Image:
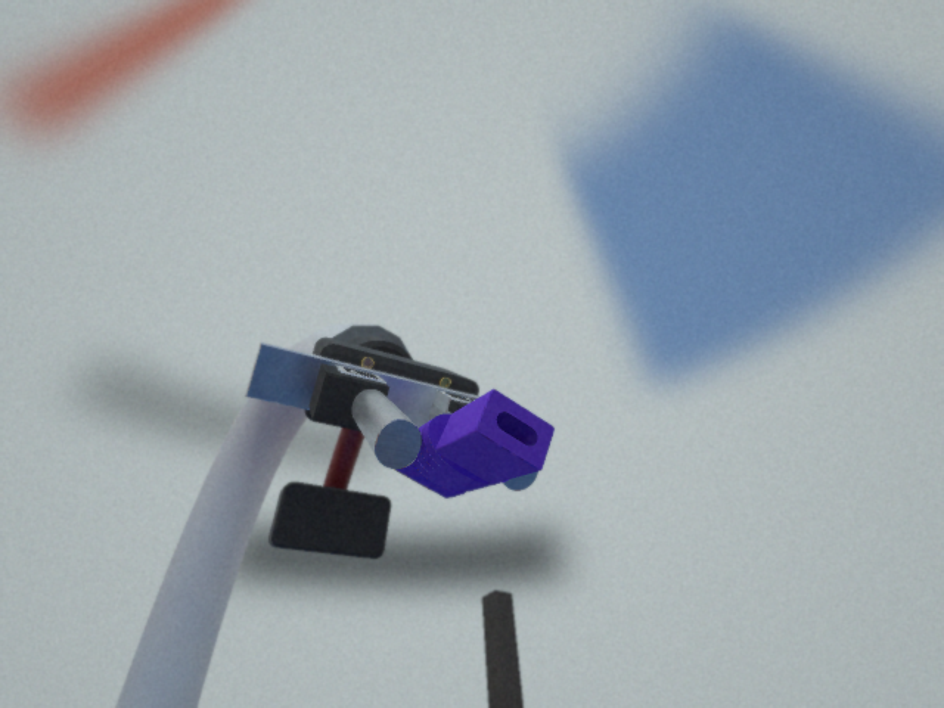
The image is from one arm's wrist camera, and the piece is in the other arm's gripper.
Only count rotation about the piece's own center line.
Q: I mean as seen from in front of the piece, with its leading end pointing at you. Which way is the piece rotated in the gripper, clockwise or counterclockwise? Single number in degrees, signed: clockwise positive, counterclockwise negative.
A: 19
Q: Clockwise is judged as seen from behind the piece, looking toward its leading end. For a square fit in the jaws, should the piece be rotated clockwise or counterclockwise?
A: Clockwise
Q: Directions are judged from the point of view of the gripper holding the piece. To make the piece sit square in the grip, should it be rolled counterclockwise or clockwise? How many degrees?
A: Clockwise, 19°
